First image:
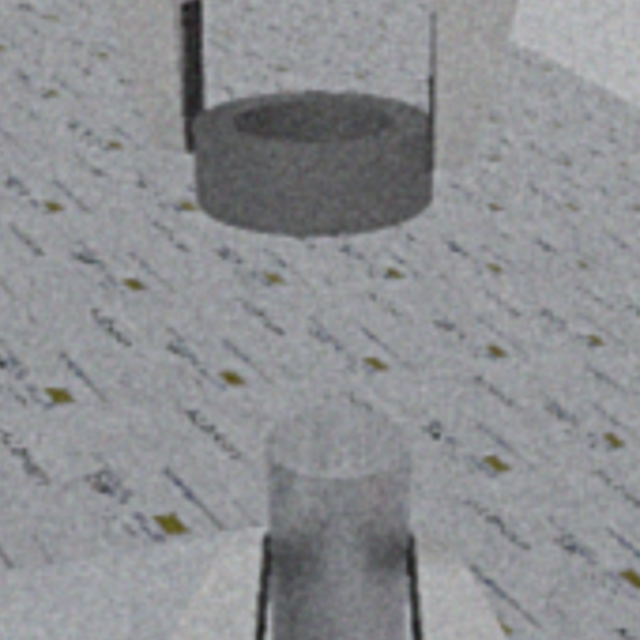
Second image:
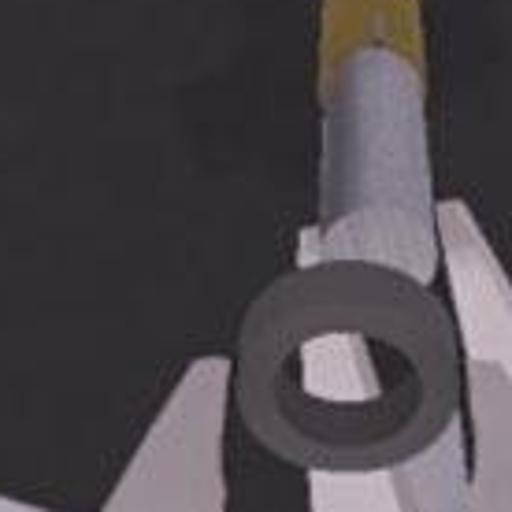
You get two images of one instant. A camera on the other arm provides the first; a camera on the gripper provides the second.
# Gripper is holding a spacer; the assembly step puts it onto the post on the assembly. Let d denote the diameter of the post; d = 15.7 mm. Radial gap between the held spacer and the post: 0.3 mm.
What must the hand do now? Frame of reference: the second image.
Shift the spacer 3.6 mm to the right and 5.0 mm away from the viewer. Then slide it straight on.
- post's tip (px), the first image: (338, 440)
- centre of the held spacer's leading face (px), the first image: (314, 197)
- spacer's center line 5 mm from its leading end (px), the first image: (313, 150)
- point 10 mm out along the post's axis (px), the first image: (338, 355)
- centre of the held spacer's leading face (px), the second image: (348, 346)
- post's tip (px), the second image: (377, 258)
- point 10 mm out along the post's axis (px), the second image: (378, 303)
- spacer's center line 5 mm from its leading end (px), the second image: (348, 374)
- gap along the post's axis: 25.2 mm
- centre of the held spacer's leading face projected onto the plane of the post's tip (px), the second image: (348, 226)
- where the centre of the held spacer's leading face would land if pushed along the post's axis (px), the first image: (315, 415)
